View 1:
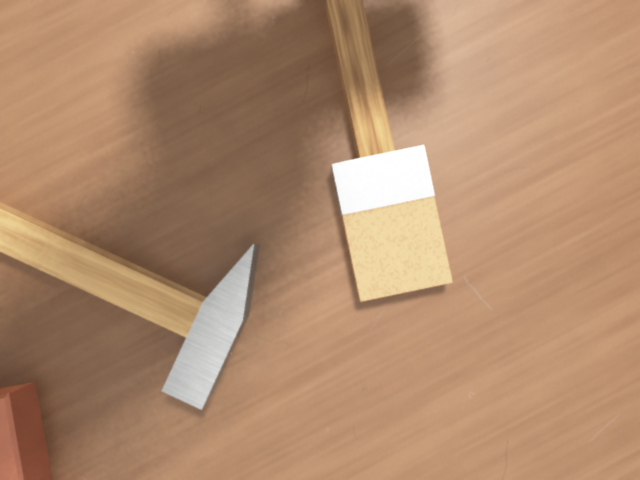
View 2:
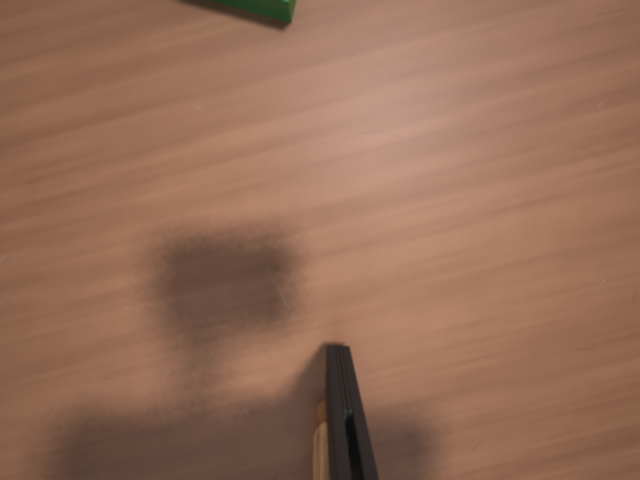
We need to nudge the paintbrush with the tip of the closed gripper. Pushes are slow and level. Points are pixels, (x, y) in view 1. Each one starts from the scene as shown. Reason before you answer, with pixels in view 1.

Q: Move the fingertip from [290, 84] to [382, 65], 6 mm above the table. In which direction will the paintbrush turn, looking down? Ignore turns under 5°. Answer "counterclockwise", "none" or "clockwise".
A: Center of mass: [378, 166]
Looking along the push, its line passes 52 mm left of the center of mass.
Pushing on the left turns it clockwise.
Answer: clockwise

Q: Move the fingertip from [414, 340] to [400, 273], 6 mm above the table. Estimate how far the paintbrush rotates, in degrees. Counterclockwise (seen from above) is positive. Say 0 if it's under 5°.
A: Center of mass: [378, 166]
The line of the push goes through the center of mass.
That leaves almost no lever to turn it.
Answer: 0
